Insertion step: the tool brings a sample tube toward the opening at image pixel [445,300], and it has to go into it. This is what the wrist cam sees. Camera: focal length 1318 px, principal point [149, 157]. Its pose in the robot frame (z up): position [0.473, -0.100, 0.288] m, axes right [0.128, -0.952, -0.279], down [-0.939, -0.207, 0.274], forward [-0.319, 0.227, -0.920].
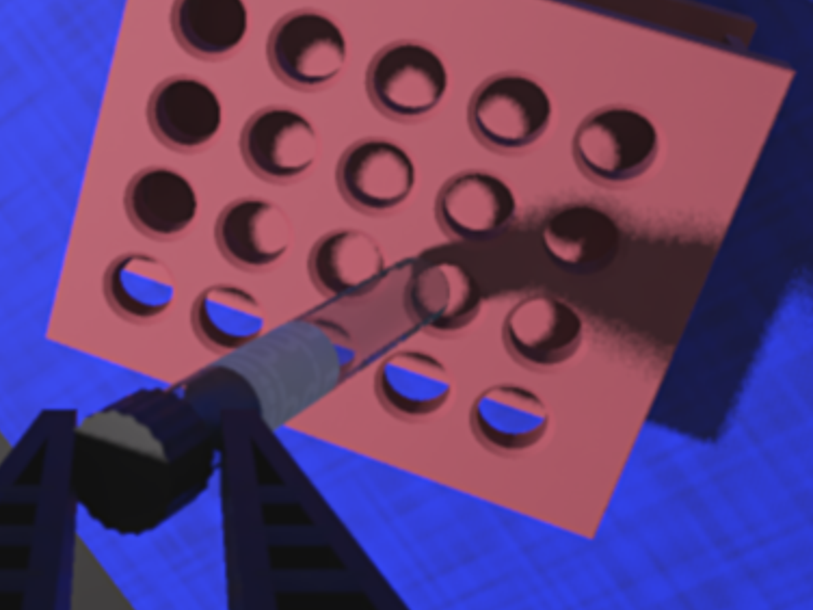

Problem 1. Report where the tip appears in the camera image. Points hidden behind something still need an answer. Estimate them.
[419, 288]

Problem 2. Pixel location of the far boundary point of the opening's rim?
[438, 332]

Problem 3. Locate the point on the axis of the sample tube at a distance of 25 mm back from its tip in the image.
[364, 322]

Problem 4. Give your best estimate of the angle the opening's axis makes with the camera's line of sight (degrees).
22.3

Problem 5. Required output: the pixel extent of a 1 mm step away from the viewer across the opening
4.9

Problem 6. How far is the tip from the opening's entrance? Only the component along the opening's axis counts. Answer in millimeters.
8 mm

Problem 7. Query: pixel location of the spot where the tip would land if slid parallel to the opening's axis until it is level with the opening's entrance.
[422, 273]

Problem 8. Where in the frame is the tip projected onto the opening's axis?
[442, 317]

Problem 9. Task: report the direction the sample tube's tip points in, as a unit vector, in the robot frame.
[-0.07, -0.29, -0.95]

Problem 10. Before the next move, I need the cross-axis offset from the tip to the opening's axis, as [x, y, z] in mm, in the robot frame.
[-4.4, -5.1, 0.0]

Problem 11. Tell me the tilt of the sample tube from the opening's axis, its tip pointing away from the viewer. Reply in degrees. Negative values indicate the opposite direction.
3.9

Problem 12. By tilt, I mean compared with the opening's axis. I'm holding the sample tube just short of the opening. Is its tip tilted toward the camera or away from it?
Away from the camera.

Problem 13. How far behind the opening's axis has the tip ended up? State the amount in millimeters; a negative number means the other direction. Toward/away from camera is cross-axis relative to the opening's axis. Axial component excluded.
-4

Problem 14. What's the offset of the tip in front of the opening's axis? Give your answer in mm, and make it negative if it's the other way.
4

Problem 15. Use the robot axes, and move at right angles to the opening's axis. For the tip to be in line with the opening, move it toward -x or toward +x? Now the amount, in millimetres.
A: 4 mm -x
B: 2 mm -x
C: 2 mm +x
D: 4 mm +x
A

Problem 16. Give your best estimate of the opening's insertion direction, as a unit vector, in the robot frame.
[0.00, 0.00, -1.00]

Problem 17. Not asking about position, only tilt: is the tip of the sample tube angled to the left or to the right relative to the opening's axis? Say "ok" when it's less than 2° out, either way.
right
